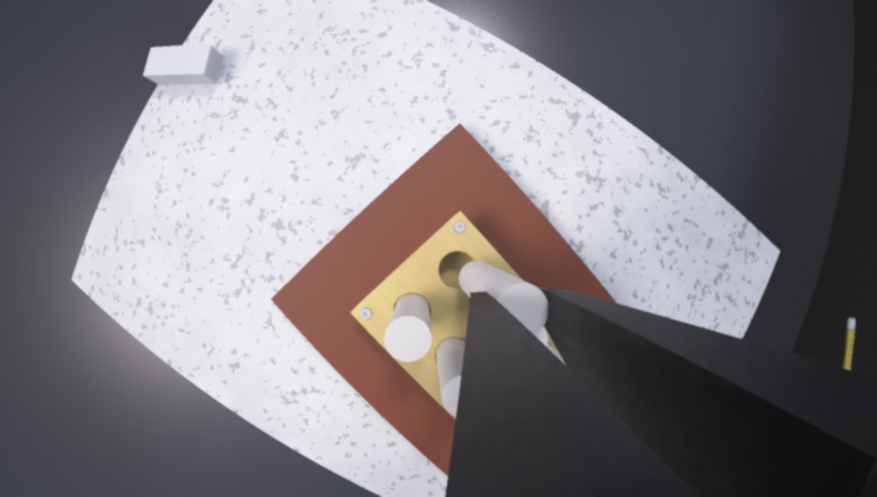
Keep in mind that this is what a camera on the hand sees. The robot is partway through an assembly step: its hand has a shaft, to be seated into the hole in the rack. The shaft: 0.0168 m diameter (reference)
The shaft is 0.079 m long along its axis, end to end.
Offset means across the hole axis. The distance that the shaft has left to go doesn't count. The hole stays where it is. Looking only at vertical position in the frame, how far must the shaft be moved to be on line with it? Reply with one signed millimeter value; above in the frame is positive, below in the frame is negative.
+3.6 mm
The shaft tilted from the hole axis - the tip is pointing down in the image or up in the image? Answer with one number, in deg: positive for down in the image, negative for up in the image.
-2
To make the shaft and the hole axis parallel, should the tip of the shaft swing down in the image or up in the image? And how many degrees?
down, 2 deg
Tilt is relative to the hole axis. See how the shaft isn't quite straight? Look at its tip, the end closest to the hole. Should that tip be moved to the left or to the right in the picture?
Right
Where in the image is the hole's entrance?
(457, 269)
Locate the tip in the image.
(476, 278)
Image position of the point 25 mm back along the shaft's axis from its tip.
(486, 285)
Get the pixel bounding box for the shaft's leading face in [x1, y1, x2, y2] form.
[458, 260, 493, 295]
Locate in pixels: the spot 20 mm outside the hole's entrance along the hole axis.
(461, 273)
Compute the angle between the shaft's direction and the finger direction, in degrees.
7 deg
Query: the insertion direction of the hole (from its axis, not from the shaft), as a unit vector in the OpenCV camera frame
[-0.04, -0.03, 1.00]
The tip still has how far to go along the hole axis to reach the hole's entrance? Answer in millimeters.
Can't tell exactly when looking along the axis: roughly 0 to 19 mm. A side view would settle it.
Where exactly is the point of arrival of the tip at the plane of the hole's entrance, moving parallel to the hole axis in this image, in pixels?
(474, 277)
